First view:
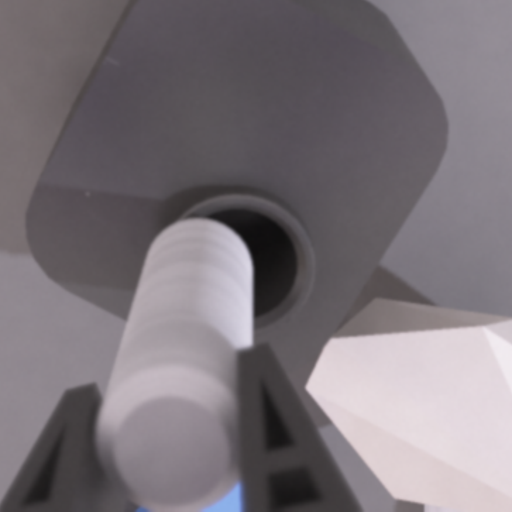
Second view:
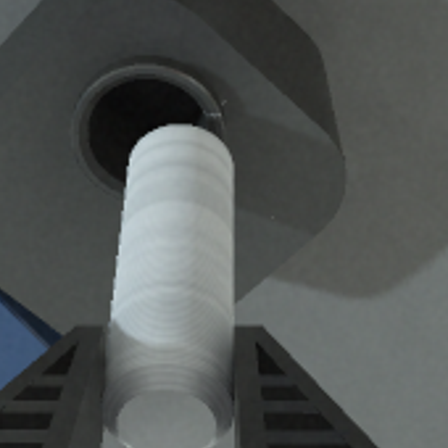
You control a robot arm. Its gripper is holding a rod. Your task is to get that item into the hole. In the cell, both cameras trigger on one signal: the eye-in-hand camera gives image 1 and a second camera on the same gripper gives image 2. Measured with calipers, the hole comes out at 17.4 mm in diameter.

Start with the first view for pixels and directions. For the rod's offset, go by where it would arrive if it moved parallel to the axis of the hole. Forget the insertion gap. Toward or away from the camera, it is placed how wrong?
Too much toward the camera
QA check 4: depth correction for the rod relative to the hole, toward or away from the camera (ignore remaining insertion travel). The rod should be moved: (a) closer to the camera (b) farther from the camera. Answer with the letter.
b
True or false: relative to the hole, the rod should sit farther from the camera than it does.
True
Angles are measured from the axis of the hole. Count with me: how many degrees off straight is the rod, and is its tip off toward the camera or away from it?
7 degrees, away from the camera.
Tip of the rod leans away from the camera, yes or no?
Yes
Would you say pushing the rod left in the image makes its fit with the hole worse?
Yes
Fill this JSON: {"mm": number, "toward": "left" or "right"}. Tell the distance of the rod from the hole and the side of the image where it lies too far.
{"mm": 5, "toward": "left"}
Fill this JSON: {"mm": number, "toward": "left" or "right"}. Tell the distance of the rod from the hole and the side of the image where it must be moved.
{"mm": 5, "toward": "right"}
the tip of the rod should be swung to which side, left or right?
left
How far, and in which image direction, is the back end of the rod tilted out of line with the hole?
2° to the left
